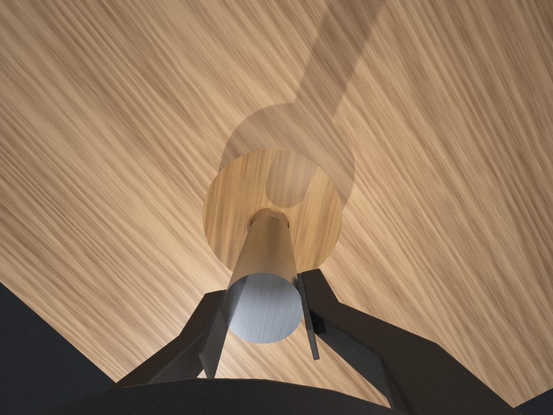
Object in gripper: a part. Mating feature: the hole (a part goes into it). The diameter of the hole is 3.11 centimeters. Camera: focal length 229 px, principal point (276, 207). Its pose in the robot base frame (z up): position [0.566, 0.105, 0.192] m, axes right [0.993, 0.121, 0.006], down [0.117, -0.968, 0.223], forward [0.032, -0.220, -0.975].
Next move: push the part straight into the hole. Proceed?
Yes. It's lined up and straight, so guide it straight in.
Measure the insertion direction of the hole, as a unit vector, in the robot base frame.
[0.00, 0.00, -1.00]
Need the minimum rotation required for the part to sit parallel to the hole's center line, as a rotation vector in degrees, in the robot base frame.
[0, 0, 0]
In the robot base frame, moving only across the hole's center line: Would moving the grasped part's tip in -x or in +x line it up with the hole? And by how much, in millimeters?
-x, 0.2 mm
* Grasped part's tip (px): (269, 237)
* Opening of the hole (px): (269, 227)
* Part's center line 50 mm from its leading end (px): (265, 275)
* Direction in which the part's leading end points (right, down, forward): [0.00, -0.22, 0.97]
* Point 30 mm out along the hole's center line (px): (268, 242)
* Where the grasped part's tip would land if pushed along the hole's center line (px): (269, 227)
